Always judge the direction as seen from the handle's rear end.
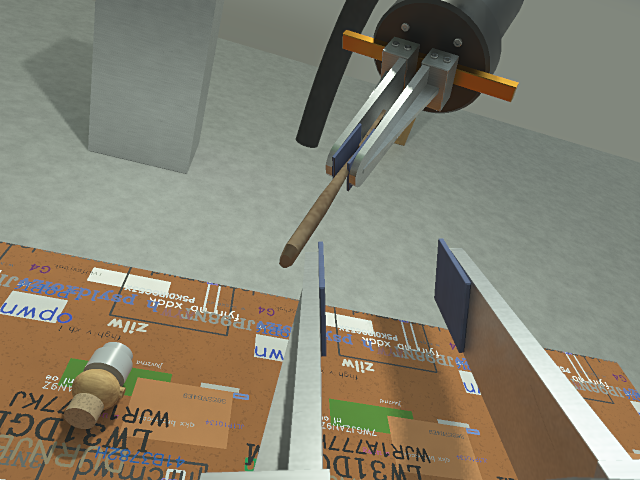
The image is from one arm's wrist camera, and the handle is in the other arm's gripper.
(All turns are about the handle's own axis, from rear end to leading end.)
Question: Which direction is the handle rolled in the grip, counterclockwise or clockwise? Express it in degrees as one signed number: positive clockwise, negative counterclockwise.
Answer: -16

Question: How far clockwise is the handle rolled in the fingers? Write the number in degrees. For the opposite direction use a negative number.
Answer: -16
